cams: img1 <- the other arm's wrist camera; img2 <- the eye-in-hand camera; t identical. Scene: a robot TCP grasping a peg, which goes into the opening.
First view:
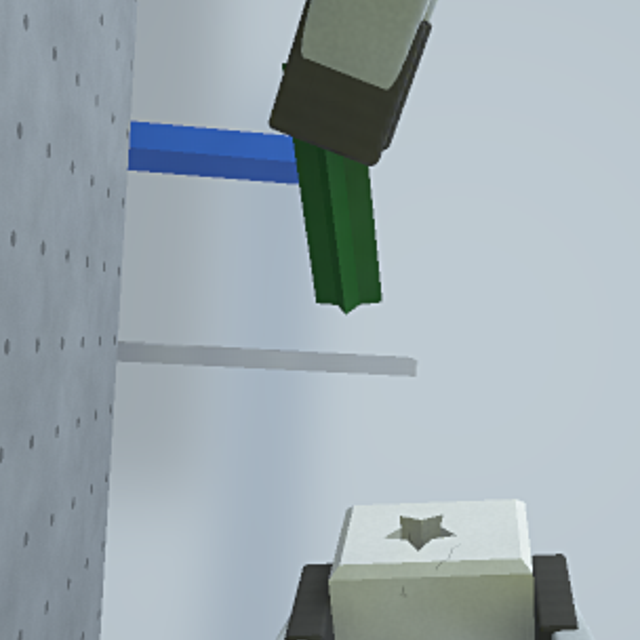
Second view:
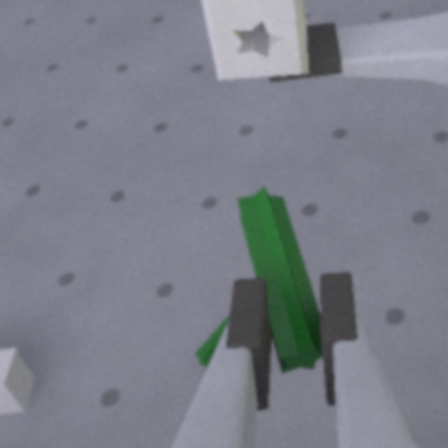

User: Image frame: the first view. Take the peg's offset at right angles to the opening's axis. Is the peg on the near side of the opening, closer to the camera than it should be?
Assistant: No

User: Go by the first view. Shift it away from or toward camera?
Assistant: Toward

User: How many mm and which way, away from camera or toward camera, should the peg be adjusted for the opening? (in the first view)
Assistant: 1.3 mm toward the camera.

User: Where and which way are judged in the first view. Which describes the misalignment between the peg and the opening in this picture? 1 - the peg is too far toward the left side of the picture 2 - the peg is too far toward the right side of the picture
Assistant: 1

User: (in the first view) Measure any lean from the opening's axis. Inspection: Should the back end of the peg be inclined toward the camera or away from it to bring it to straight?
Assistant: The back end should be inclined 13° away from the camera.

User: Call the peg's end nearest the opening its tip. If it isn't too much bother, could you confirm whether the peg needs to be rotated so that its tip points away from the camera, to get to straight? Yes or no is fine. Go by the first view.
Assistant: No

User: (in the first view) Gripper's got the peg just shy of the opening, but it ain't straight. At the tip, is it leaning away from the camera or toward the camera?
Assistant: Away
